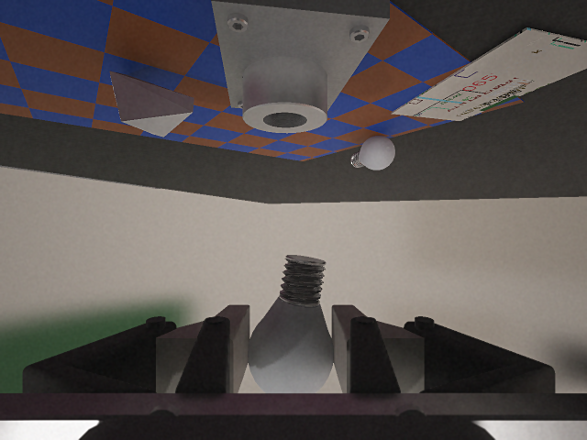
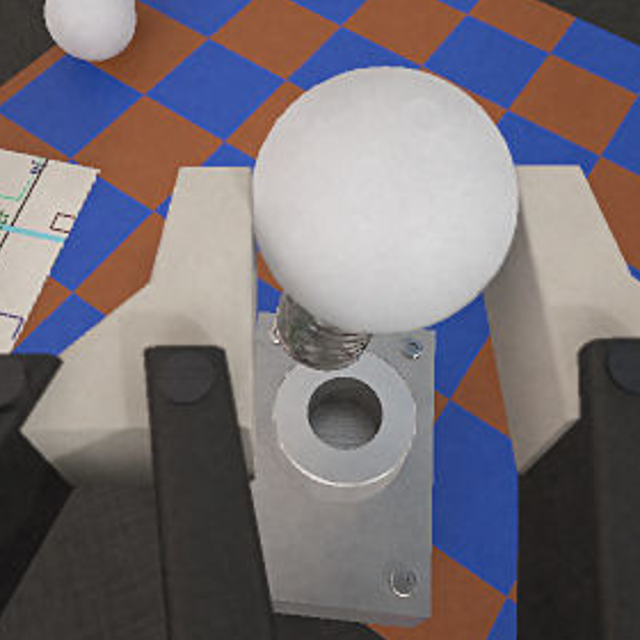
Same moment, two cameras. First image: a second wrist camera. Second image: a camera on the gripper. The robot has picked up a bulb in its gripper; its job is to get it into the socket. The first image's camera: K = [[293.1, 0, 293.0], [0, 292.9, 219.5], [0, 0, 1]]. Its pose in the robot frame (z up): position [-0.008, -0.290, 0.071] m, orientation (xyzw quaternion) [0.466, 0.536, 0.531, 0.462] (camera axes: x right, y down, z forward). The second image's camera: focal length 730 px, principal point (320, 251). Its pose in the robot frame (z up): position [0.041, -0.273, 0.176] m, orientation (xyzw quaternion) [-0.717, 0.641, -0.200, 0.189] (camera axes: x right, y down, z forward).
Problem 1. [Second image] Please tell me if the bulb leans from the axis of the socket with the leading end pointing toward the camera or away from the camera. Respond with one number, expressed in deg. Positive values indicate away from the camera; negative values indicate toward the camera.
-2

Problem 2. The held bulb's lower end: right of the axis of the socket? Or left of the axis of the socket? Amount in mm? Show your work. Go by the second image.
Leading end at (321, 327), socket at (345, 412)
Gap along the axis ≈ 46.6 mm
Pushed straight in, it lands at (310, 431)
Its miss has a component of 30.8 px left
Scale that way ≈ 5.08 px/mm
Offset = 30.8 / 5.08 = 6.1 mm
So: left, 6.1 mm

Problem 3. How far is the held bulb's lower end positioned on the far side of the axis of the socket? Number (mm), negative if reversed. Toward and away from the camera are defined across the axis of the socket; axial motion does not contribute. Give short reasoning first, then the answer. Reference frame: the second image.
The second image: leading end at (321, 327), socket at (345, 412)
The first image: leading end at (306, 258), socket at (285, 120)
Let g be the gap along the axis, d the offset away from the second image's camera, and s the offset to the right in the second image
s ≈ -6.1 mm
In the second image it looks 10.7 mm out along the axis: 0.34 g + 0.94 d + 0.06 s = 10.7
In the first image it looks 42.7 mm out along the axis: 0.94 g + 0.32 d - 0.06 s = 42.7
Solving: g = 46.8 mm, d = -5.2 mm
So: -5.2
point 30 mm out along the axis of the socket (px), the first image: (285, 208)
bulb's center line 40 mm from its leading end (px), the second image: (408, 146)
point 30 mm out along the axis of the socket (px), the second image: (358, 350)
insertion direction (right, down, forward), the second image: [-0.04, 0.53, 0.85]
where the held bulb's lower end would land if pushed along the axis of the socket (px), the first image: (306, 116)
